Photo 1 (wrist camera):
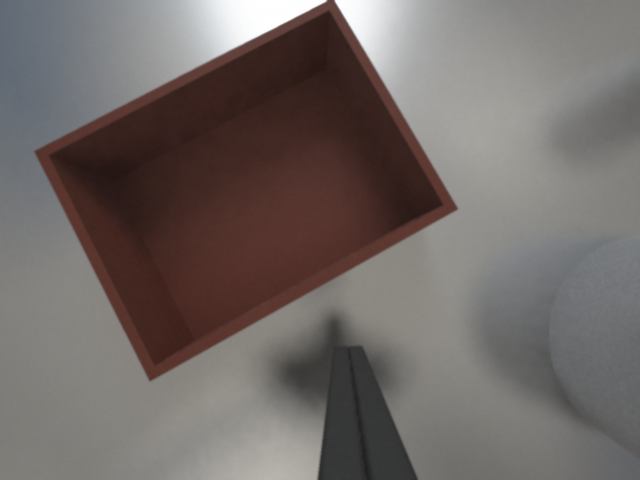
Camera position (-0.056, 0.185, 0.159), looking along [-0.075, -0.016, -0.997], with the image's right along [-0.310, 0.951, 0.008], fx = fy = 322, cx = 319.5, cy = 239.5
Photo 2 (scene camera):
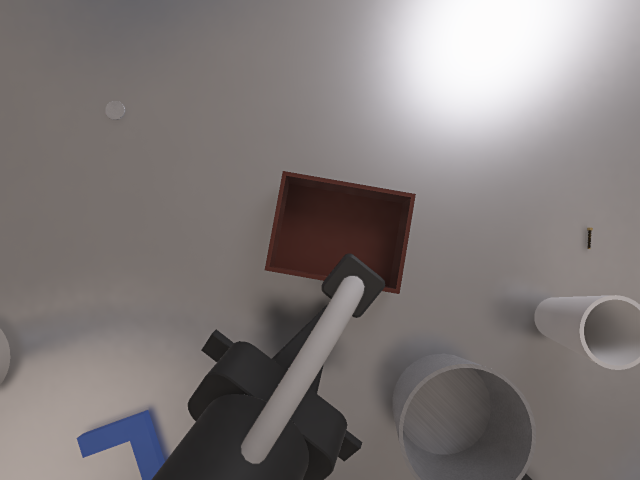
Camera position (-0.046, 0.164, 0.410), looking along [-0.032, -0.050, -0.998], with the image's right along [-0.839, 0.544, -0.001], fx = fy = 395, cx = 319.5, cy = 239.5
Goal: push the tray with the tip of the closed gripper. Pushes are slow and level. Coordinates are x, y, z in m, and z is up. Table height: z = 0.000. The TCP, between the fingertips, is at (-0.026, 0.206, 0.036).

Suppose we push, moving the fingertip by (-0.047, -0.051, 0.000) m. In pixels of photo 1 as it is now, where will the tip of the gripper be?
(258, 200)

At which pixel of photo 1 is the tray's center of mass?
(258, 195)

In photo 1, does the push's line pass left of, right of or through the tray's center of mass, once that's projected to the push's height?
Through it

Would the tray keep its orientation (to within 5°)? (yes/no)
yes

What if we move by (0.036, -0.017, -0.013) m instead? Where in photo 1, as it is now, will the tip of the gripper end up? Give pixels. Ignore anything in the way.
(277, 425)

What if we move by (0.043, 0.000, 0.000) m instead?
(311, 475)

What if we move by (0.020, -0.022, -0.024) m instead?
(281, 373)

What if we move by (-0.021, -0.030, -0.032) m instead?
(295, 278)

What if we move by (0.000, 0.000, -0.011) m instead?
(345, 352)

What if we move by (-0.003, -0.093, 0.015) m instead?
(85, 276)

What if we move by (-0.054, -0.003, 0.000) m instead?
(382, 221)
